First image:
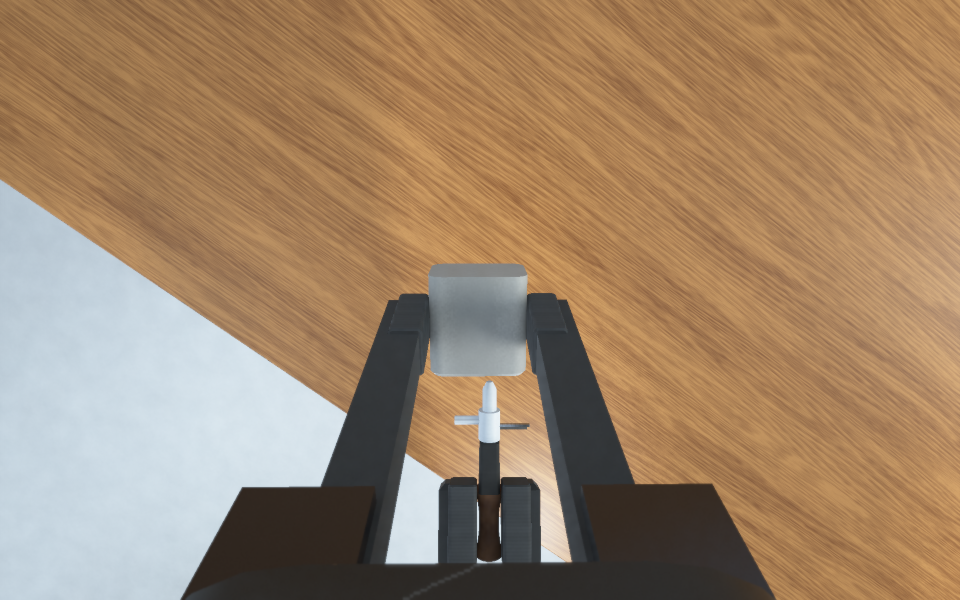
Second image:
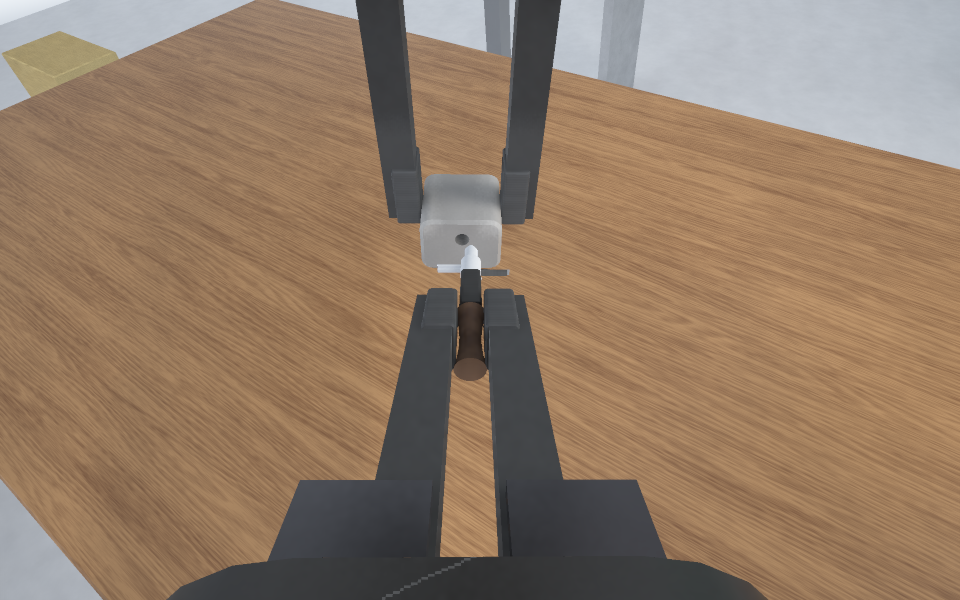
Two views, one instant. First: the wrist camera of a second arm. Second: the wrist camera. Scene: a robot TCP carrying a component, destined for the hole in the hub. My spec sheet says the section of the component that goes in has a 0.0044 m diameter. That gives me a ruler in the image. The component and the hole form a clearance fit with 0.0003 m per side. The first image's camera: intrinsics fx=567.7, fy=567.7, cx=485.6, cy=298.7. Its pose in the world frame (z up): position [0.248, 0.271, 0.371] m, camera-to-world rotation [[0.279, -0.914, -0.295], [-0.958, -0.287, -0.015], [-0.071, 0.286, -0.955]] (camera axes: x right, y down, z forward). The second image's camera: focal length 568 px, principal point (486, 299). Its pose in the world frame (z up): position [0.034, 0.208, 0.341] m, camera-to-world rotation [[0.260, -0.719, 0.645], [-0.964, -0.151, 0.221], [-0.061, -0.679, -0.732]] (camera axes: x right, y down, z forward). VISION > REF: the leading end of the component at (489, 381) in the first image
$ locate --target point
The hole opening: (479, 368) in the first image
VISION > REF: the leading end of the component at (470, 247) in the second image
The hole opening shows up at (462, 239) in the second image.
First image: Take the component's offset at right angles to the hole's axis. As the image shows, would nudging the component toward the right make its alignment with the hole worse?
Yes

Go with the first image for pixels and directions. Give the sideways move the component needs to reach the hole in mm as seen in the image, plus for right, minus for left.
-3.1 mm

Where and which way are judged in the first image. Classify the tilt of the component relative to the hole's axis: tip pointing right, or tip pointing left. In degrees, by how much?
0 degrees

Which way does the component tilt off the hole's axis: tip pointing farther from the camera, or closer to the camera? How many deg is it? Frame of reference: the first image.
farther, 5 degrees

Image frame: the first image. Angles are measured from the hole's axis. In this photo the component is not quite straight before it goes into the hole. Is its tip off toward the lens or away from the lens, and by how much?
Away from the lens, 5°
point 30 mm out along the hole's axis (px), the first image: (479, 456)
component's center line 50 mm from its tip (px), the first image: (488, 529)
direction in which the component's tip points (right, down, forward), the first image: [0.00, -0.99, -0.16]
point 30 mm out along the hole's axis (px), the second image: (461, 298)
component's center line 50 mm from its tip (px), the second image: (470, 347)
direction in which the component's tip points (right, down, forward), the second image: [-0.02, -0.63, 0.77]
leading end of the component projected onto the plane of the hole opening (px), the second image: (470, 239)
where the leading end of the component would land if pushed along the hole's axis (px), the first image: (489, 368)
